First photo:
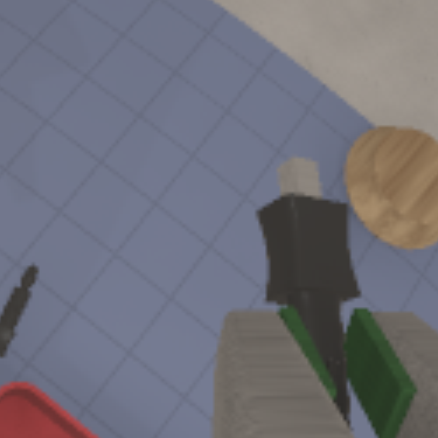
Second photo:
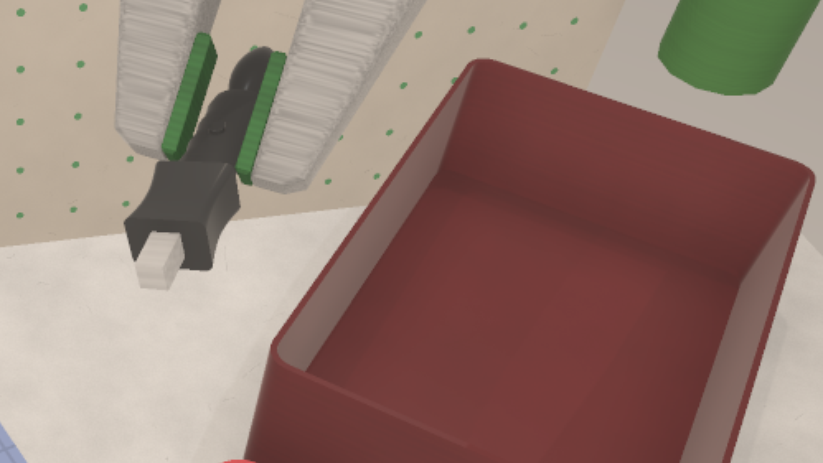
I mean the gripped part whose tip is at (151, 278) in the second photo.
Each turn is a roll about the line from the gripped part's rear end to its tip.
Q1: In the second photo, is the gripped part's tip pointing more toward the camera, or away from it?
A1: toward

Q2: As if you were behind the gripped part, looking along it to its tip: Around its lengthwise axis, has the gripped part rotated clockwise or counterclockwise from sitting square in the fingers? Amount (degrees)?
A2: 16° clockwise

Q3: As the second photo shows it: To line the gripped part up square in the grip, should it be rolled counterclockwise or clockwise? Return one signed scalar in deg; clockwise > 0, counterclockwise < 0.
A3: +16
